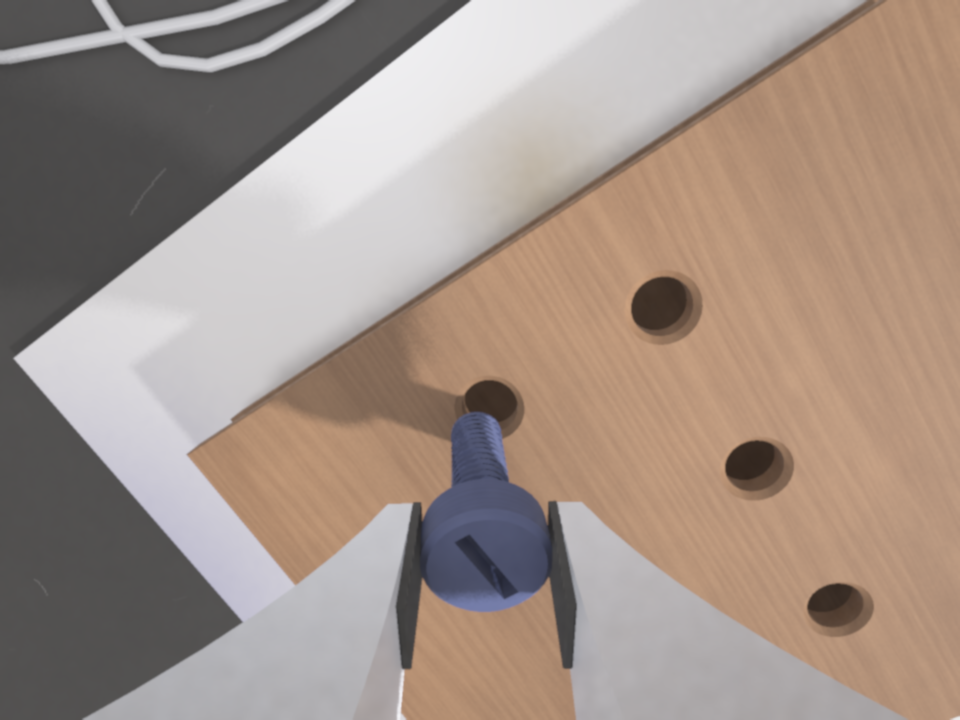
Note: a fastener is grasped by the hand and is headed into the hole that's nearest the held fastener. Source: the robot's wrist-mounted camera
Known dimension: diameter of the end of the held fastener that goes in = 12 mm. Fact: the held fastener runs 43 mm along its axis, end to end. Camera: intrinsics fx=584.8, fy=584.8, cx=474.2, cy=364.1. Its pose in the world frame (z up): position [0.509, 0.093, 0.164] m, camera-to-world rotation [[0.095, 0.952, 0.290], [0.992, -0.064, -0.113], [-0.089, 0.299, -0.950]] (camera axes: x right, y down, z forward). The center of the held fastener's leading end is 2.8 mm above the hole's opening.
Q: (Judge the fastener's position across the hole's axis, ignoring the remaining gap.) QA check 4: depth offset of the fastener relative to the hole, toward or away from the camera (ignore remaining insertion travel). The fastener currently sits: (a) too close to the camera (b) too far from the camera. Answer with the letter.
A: b

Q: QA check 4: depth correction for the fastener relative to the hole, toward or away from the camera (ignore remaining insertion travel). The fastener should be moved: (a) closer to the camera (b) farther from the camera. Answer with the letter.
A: a

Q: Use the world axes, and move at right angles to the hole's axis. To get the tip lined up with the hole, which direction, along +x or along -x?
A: -x

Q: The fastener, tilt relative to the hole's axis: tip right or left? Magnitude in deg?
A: left, 8.7°

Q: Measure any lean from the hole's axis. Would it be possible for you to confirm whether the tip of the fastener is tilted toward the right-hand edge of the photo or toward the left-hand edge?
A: It is tilted toward the left-hand edge.

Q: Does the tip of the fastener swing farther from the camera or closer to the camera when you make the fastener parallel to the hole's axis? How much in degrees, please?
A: farther, 6.3°

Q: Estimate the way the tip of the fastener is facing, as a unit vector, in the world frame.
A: [-0.14, -0.12, -0.98]

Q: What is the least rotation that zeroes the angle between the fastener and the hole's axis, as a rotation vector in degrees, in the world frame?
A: [7, -8, 0]

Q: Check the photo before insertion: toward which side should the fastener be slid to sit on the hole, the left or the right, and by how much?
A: The right, 2.0 mm

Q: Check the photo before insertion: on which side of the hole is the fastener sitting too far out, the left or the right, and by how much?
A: The left, 2.0 mm

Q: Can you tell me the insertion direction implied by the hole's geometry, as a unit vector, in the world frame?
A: [0.00, 0.00, -1.00]
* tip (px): (475, 432)
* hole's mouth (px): (489, 408)
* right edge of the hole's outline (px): (517, 414)
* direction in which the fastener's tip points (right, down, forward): [-0.04, -0.42, 0.90]
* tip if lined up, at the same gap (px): (488, 413)
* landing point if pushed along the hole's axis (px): (476, 428)
